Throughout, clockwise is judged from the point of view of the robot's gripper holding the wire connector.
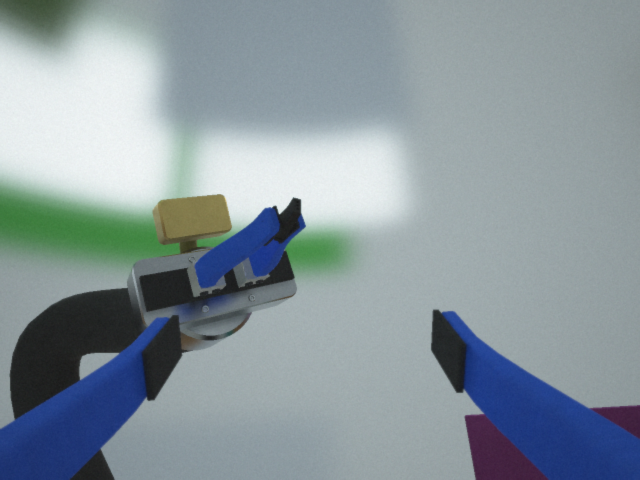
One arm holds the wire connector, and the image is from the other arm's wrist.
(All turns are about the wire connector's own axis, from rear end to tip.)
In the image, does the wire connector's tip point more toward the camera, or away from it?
toward
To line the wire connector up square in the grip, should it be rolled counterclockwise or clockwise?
clockwise
